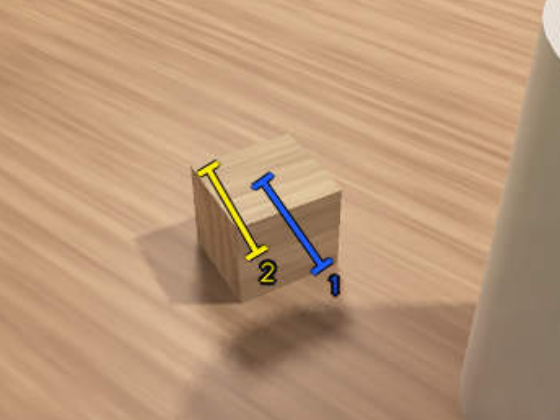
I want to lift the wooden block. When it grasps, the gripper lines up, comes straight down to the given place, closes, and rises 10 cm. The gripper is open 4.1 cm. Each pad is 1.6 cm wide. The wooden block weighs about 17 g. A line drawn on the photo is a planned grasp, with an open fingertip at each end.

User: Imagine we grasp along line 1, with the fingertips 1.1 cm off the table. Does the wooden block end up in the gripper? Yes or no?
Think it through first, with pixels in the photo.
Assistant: Open fingertips: (262, 181) and (321, 266)
Way in: clear.
The fingers overlap it by 1.8 cm from their tips.
Width at the pads: 2.9 cm
Once gripped, the pads press on it head-on.
Weight: about 17 g
Center of mass: (265, 215), 0.7 cm horizontally from the middle of where it's gripped
The pads can hold that.
Answer: Yes
